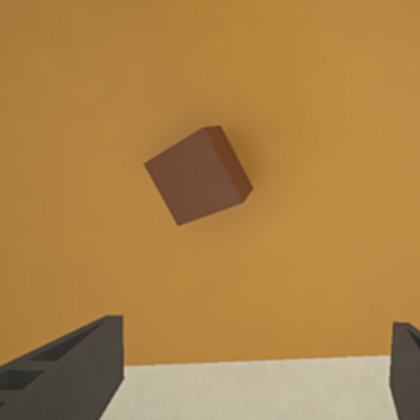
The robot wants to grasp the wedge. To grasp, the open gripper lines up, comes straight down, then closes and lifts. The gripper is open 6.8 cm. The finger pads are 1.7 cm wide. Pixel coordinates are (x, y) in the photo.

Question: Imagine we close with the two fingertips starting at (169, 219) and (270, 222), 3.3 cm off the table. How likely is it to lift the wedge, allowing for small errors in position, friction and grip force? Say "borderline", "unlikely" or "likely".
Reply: unlikely
